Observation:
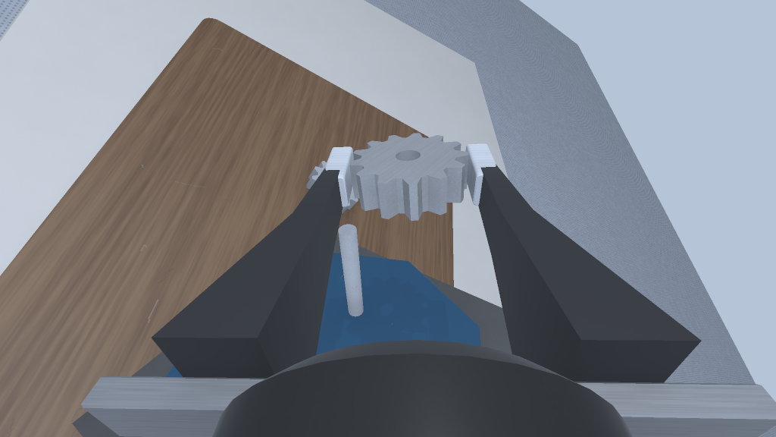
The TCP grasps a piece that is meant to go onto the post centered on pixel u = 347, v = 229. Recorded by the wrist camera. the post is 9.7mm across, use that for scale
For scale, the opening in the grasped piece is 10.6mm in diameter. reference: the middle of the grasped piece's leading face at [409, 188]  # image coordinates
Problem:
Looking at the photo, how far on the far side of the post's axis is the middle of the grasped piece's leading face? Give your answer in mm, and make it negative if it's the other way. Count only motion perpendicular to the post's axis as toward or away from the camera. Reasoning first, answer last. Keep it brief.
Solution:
Leading end at [409, 188], post at [347, 229]
Gap along the axis ≈ 31.4 mm
Pushed straight on, it lands at [407, 241]
Its miss has a component of 13.7 px towards the camera
Scale that way ≈ 1.26 px/mm
Offset = 13.7 / 1.26 = 10.9 mm
Final answer: -10.9

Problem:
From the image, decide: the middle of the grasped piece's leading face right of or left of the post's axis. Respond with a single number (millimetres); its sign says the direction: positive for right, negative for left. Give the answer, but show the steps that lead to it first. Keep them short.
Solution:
Leading end at [409, 188], post at [347, 229]
Gap along the axis ≈ 31.4 mm
Pushed straight on, it lands at [407, 241]
Its miss has a component of 60.0 px right
Scale that way ≈ 1.94 px/mm
Offset = 60.0 / 1.94 = 30.9 mm
Final answer: 30.9

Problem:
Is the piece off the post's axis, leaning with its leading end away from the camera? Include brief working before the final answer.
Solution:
If it were straight, the piece would be seen about 58° from end-on
It's seen about 60° from end-on
Its tail end leans 60 - 58 = 2° away from the camera, so its leading end points towards the camera
Final answer: No

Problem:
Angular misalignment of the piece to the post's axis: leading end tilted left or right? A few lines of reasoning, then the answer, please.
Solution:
Leading end at [409, 188]
10 mm back along its center line: [408, 168]
If it were straight, that would be at [410, 168]
The difference has a component of 1.7 px left
At about 2.32 px/mm, that's 1.7 / 2.32 = 0.7 mm
Its tail end leans asin(0.7 / 10) = 4° that way, so its leading end points right
Final answer: Right
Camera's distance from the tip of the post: 17.8 cm
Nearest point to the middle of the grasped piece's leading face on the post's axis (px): [341, 178]
